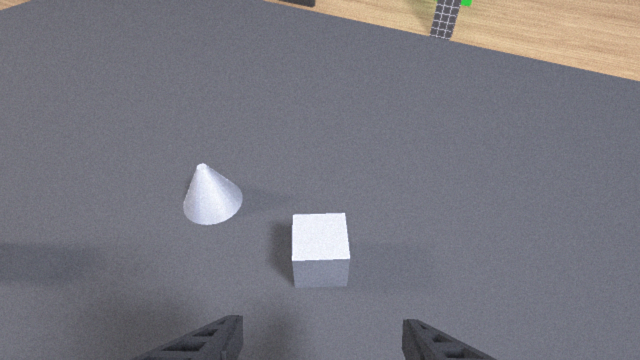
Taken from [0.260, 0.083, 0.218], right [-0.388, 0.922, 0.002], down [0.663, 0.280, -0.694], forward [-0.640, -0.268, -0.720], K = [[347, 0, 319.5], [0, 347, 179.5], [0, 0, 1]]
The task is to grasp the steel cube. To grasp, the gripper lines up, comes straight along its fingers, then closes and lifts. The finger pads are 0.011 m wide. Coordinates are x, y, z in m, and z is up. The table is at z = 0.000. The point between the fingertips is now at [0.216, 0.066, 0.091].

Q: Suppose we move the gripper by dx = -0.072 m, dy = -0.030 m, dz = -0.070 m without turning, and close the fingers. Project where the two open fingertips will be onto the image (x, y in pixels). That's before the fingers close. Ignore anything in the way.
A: [278, 249] and [364, 251]

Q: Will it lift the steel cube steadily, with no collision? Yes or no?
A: Yes

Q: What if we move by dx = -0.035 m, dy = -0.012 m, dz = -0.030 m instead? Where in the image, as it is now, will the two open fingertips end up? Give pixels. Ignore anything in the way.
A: [268, 276] and [383, 279]

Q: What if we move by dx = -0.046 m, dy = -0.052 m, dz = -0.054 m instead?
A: [223, 258] and [318, 260]

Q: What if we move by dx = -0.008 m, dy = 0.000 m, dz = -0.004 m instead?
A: [255, 315] and [404, 319]
